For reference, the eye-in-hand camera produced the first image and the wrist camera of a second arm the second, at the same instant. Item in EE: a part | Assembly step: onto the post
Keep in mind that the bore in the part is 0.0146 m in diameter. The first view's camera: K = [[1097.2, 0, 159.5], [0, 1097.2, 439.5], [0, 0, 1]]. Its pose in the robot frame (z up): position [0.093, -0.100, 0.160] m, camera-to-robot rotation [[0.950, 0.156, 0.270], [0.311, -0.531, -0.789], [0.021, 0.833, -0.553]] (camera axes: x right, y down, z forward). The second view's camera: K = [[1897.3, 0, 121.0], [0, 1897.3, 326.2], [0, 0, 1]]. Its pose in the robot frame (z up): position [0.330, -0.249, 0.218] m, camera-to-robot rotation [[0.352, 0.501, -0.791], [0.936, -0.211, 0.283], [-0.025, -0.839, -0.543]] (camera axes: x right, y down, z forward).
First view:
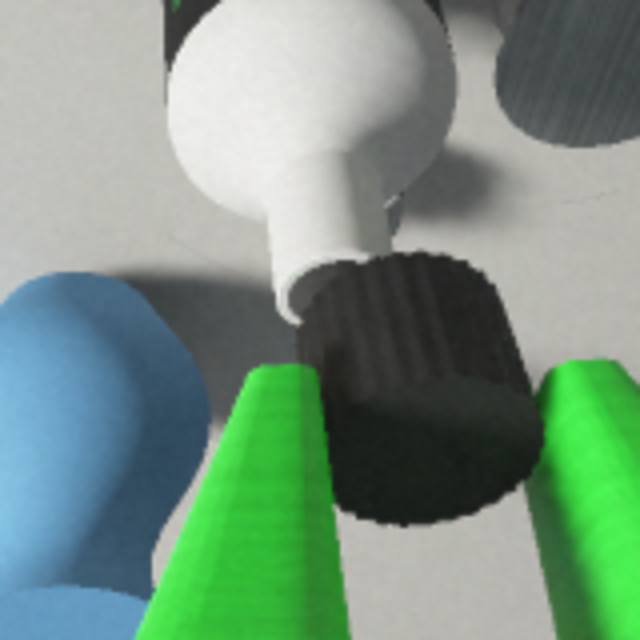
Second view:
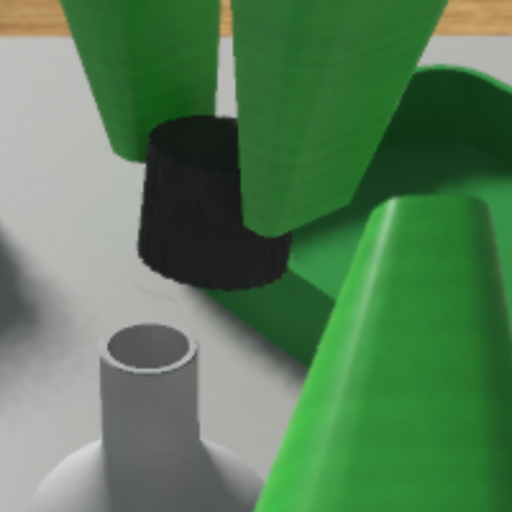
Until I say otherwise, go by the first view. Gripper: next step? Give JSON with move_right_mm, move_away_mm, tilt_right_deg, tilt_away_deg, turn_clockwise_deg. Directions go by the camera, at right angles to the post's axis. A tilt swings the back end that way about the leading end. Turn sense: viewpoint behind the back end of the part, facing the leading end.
{"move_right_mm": -5.2, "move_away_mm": 6.9, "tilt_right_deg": -2, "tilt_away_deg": 8, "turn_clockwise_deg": 0}
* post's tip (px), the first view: (337, 295)
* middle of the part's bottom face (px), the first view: (398, 332)
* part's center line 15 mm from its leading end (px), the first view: (427, 453)
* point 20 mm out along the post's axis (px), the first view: (360, 455)
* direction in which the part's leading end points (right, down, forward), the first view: [-0.02, -0.74, 0.67]
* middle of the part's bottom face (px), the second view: (212, 256)
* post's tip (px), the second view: (148, 345)
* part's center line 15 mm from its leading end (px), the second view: (226, 146)
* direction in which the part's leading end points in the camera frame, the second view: [-0.09, 0.88, 0.46]
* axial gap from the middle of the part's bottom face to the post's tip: 11.7 mm
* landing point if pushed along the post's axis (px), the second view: (212, 334)
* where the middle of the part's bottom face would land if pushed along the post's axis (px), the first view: (381, 240)
